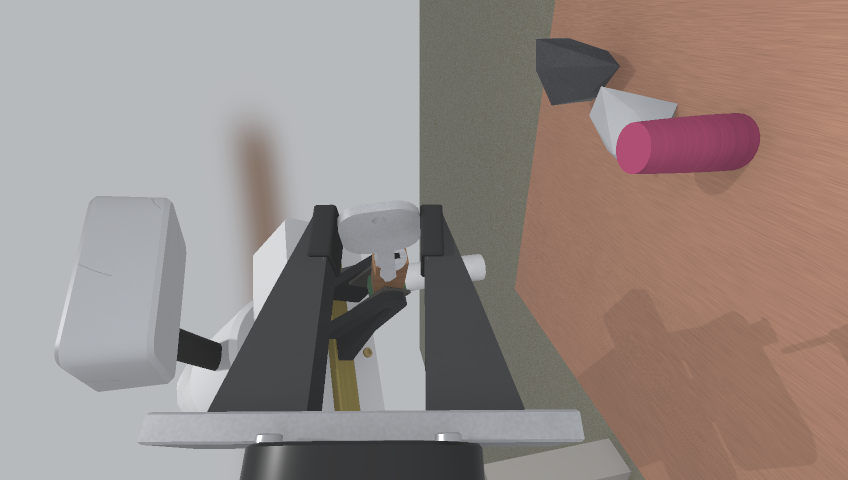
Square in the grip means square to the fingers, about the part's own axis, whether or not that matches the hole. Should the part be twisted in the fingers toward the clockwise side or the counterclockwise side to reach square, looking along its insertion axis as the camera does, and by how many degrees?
the clockwise side, 9 degrees

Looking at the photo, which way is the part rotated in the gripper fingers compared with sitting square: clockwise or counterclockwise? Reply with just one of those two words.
counterclockwise

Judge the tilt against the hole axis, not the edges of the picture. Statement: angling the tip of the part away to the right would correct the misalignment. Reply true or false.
false

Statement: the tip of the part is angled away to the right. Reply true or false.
true

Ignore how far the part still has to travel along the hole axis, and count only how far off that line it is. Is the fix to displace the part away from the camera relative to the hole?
Yes

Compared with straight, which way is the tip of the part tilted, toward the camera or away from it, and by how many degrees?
Away from the camera, 2°

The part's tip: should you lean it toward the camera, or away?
toward
